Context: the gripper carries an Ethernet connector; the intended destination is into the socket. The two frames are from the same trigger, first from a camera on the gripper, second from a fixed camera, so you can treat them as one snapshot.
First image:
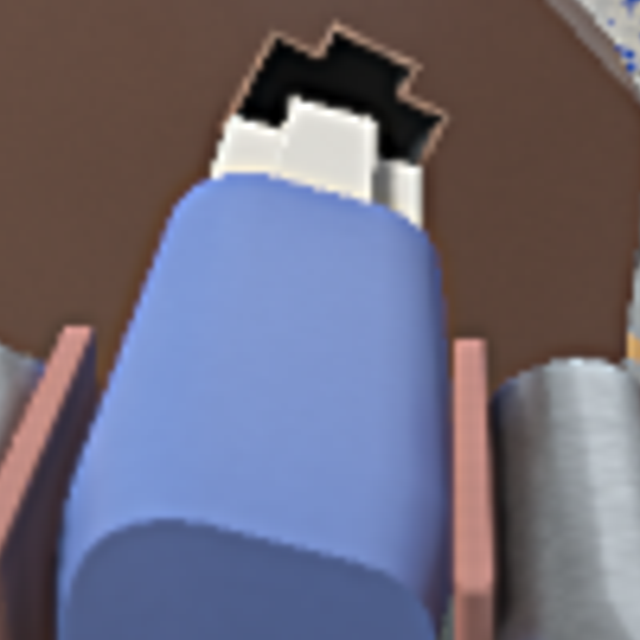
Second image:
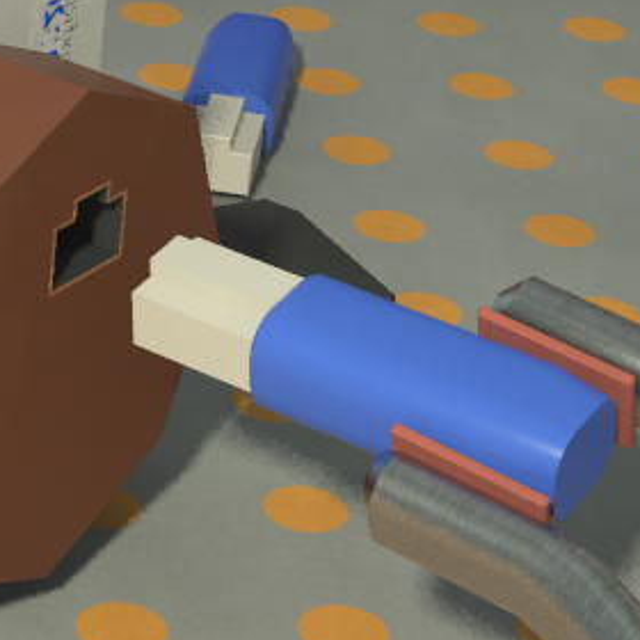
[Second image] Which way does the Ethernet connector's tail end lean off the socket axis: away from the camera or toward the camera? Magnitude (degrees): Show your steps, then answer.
If it were straight, the Ethernet connector would be seen about 62° from end-on
It's seen about 62° from end-on
Its tail end leans 62 - 62 = 0°
Answer: 0°
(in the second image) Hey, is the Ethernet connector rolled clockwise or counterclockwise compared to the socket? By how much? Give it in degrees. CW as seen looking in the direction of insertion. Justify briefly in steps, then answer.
Across its tip, its midline runs from (162, 254) to (164, 322)
Matched to the socket, that would run from (167, 251) to (159, 326)
So it's rolled about 11° counterclockwise
Answer: counterclockwise, 11°
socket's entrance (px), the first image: (334, 123)
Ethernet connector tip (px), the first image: (309, 190)
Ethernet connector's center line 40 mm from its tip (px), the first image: (261, 528)
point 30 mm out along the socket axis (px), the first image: (312, 304)
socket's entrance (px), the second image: (88, 242)
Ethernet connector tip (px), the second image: (163, 289)
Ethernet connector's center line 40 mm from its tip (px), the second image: (504, 426)
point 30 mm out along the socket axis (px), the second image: (330, 340)
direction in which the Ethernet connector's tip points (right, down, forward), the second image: [-0.80, -0.31, 0.52]
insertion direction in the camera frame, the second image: [-0.80, -0.31, 0.52]
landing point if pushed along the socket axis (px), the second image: (84, 256)
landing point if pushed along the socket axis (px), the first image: (317, 138)
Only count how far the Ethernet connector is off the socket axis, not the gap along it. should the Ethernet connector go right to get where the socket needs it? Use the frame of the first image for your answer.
yes
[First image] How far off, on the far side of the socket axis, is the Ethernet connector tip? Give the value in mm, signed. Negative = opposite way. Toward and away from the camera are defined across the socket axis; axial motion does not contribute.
1.2
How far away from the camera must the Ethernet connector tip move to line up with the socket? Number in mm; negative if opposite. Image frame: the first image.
-1.2
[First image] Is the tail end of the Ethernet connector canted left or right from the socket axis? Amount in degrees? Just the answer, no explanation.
0°
